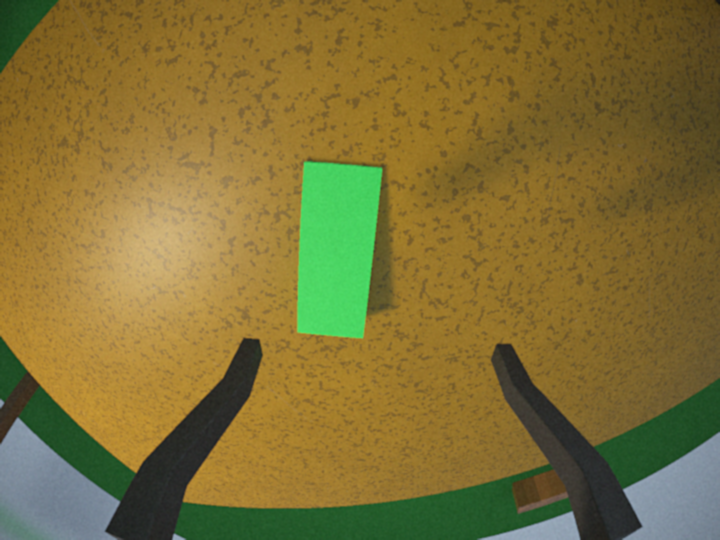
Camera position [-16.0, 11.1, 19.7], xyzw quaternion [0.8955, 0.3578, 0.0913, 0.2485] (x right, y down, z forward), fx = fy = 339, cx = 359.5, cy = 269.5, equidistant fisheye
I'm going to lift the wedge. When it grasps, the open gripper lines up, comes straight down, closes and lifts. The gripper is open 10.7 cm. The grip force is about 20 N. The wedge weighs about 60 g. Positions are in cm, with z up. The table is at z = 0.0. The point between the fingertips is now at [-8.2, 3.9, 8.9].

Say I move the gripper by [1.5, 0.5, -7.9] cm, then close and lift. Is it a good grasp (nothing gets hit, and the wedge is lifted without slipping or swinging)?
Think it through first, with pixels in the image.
Open fingertips: [315, 270] and [476, 275]
Their height above the table: 1.0 cm
Way in: a finger hits the wedge at [303, 282].
Answer: No
